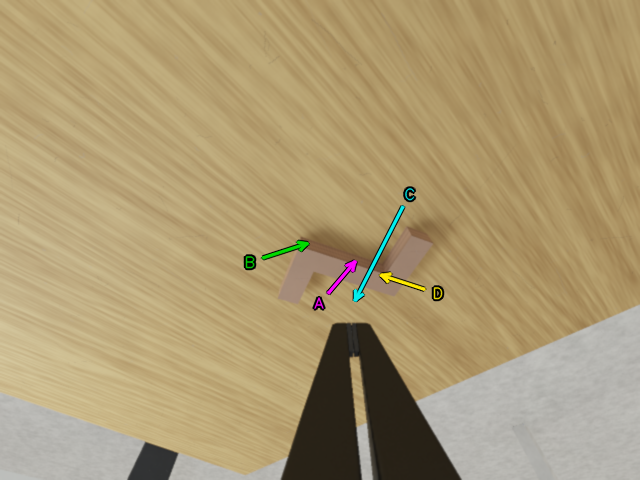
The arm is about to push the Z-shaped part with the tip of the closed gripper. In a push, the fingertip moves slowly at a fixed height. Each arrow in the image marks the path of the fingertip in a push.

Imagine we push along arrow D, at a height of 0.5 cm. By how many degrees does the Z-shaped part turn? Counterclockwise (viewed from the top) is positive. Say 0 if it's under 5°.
0
